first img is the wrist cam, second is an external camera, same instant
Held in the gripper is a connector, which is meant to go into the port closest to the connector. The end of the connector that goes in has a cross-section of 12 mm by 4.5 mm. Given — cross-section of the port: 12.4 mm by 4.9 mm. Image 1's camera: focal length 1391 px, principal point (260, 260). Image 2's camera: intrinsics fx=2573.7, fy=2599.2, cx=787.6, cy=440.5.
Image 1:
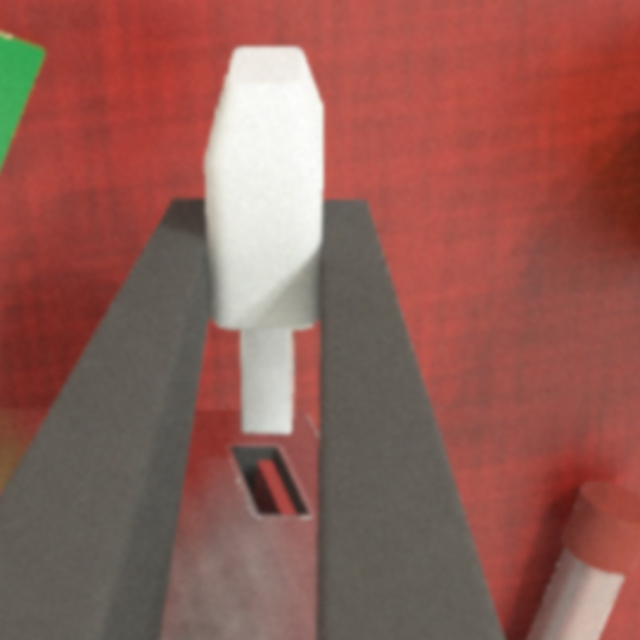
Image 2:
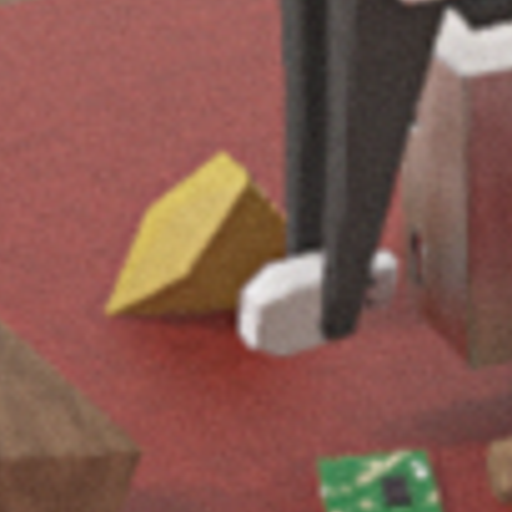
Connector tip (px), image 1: (269, 401)
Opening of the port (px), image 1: (268, 479)
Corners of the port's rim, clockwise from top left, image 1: (229, 446), (277, 446), (310, 515), (258, 516)
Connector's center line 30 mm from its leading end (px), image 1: (266, 98)
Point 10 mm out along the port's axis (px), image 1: (283, 385)
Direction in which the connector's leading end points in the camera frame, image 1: [0.01, 0.91, 0.40]
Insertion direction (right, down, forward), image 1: [-0.13, 0.92, 0.37]
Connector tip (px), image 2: (389, 279)
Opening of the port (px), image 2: (417, 258)
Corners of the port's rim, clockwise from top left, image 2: (412, 226), (421, 235), (423, 289), (413, 280)
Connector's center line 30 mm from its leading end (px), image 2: (262, 315)
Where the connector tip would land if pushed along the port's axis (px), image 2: (418, 273)
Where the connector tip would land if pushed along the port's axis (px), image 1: (260, 460)

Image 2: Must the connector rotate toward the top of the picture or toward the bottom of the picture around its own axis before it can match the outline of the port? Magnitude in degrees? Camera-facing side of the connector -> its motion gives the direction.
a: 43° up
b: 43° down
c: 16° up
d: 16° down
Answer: c

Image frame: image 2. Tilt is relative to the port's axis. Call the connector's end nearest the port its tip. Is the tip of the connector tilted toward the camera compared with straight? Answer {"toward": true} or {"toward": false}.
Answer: {"toward": false}

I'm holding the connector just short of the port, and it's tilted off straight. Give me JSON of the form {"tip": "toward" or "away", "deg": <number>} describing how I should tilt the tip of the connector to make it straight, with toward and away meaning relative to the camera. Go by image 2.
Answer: {"tip": "toward", "deg": 8}

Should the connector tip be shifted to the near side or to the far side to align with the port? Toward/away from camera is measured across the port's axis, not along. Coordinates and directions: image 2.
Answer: Near side

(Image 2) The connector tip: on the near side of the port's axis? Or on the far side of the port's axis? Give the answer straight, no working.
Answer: Far side

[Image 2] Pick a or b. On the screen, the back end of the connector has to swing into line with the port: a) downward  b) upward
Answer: b

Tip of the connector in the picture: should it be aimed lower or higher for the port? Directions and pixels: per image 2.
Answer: lower
